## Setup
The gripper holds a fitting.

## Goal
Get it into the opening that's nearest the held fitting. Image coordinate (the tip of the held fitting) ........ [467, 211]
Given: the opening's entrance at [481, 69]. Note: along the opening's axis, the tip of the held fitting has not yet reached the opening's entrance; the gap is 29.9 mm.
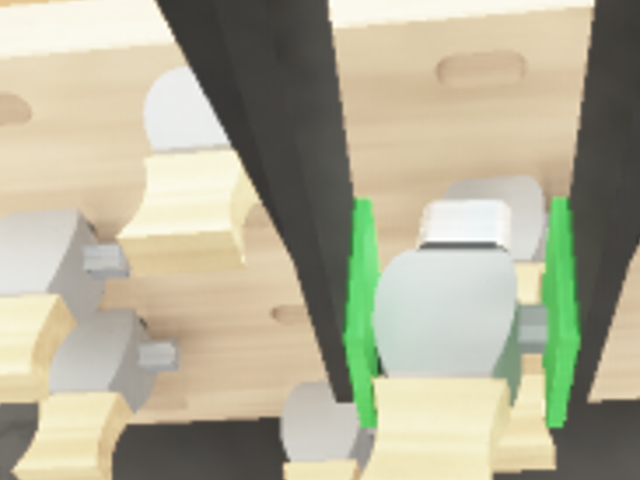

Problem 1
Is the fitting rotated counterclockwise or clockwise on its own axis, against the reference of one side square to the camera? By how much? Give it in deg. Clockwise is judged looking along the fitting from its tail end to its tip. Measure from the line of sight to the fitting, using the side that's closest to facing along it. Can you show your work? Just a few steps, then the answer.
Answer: Across its tip, its midline runs from [426, 212] to [509, 211]
Square to the camera, that would run from [426, 206] to [509, 217]
So it's rolled about 11° counterclockwise
=> counterclockwise, 11°
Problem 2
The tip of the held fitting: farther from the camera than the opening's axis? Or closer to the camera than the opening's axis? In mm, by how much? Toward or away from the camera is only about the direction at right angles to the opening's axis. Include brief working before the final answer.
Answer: Tip at [467, 211], opening at [481, 69]
Gap along the axis ≈ 29.9 mm
Pushed straight in, it lands at [469, 92]
Its miss has a component of 22.8 px farther from the camera
Scale that way ≈ 5.04 px/mm
Offset = 22.8 / 5.04 = 4.5 mm
=> farther, 4.5 mm
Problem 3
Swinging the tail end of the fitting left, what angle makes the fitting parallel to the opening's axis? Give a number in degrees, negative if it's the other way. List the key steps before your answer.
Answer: Tip at [467, 211]
30 mm back along its center line: [447, 364]
If it were straight, that would be at [465, 368]
The difference has a component of 17.9 px left
At about 7.7 px/mm, that's 17.9 / 7.7 = 2.3 mm
Its tail end leans asin(2.3 / 30) = 4° that way, so its tip points right
=> -4
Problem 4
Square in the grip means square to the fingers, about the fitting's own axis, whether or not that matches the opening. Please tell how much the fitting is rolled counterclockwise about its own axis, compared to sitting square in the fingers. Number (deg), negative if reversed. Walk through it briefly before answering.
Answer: Across its tip, its midline runs from [426, 212] to [509, 211]
Square in the fingers, that would run from [426, 209] to [509, 214]
So it's rolled about 5° counterclockwise
=> 5
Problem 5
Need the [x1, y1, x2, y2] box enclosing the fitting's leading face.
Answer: [426, 200, 509, 223]
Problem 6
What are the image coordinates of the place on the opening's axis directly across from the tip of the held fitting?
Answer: [480, 189]
